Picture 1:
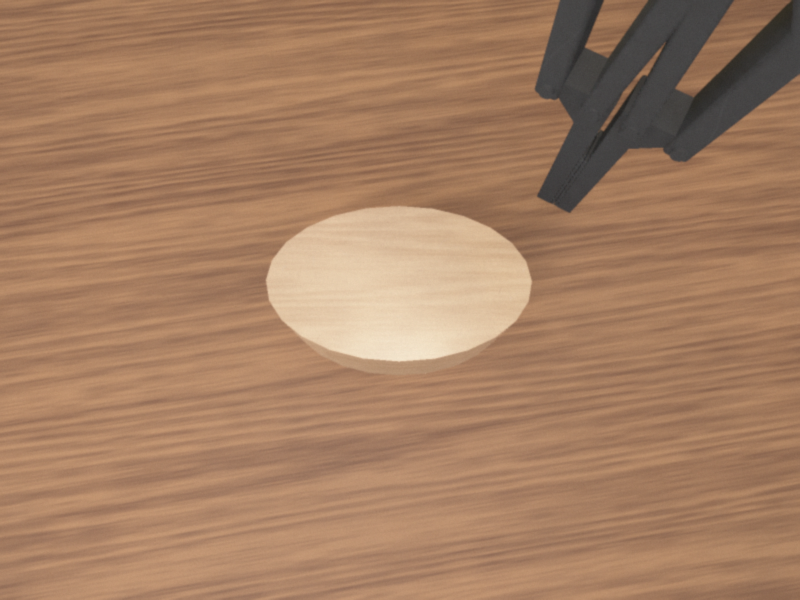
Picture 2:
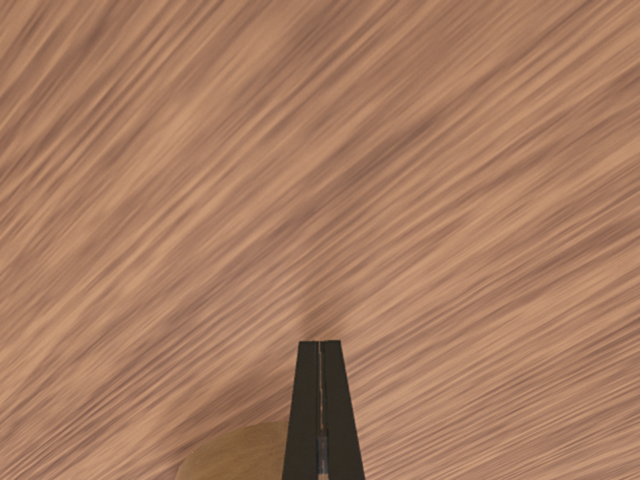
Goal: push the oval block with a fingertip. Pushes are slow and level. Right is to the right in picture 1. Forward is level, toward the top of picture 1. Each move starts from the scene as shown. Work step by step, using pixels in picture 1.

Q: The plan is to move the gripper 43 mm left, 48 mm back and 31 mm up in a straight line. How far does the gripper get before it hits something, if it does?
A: Path of the gripper's tip: [560, 190] to [473, 280]
Height above the table: 8 mm to 39 mm
After 43 mm, a finger hits the oval block at [492, 230].
Answer: About 43 mm

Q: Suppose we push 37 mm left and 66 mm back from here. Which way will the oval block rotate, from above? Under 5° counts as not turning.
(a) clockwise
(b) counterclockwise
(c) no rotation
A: Center of mass: [398, 296]
Path: [560, 190] to [477, 348]
Looking along the push, its line passes 35 mm left of the center of mass.
Pushing on the left turns it clockwise.
Answer: a

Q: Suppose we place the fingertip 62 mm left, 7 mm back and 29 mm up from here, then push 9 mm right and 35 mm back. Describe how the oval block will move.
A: Center of mass: [398, 296]
Path: [416, 169] to [442, 261]
Looking along the push, its line passes 16 mm left of the center of mass.
Pushing on the left turns it clockwise.
Answer: It slides, and turns clockwise by about 30° (seen from above).

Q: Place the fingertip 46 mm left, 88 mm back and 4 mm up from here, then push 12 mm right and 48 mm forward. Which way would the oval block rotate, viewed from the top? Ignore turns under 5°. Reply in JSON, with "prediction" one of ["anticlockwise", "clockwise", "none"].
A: Center of mass: [398, 296]
Path: [458, 404] to [485, 278]
Looking along the push, its line passes 31 mm right of the center of mass.
Pushing on the right turns it counterclockwise.
Answer: {"prediction": "anticlockwise"}

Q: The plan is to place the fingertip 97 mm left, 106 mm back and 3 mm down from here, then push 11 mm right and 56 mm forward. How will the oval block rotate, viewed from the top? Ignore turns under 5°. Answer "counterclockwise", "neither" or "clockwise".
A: Center of mass: [398, 296]
Path: [320, 456] to [354, 308]
Looking along the push, its line passes 17 mm left of the center of mass.
Pushing on the left turns it clockwise.
Answer: clockwise

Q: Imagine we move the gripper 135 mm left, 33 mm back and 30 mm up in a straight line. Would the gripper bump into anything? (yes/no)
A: Path of the gripper's tip: [560, 190] to [205, 236]
Height above the table: 8 mm to 38 mm
After 61 mm, a finger hits the oval block at [437, 210].
Answer: yes
